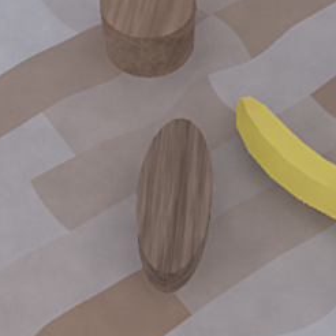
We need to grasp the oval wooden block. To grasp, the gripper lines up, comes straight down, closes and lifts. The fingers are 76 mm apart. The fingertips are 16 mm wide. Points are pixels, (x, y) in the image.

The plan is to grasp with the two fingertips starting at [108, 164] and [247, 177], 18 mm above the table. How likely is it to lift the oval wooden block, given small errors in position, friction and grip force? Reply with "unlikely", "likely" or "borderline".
likely
